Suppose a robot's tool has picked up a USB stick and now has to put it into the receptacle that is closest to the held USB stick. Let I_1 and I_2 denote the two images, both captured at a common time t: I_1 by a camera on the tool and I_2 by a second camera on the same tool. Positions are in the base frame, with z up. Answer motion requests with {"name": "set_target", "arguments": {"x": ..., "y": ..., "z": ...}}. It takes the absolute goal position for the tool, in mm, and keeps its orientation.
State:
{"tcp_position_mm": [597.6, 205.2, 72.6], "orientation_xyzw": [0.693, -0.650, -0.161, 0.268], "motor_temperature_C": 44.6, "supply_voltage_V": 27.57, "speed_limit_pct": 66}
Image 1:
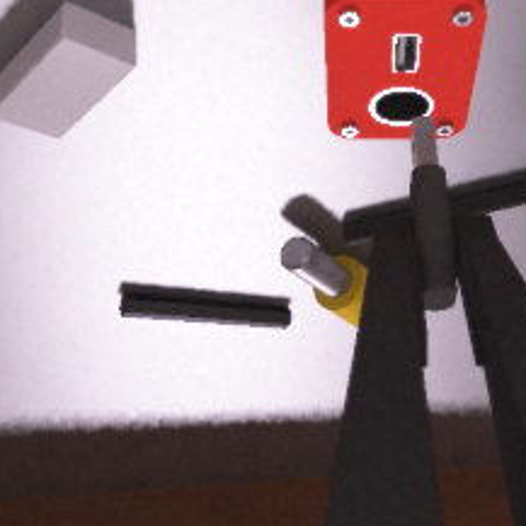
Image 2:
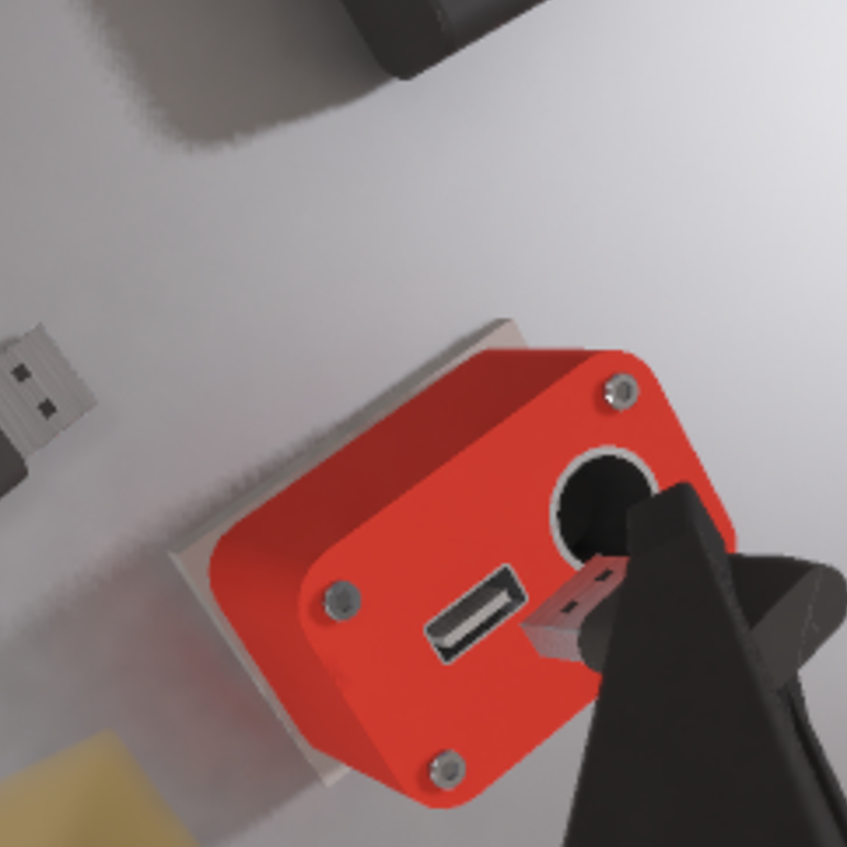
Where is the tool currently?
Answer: [597.6, 205.2, 72.6]
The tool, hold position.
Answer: {"name": "set_target", "arguments": {"x": 597.6, "y": 205.2, "z": 72.6}}
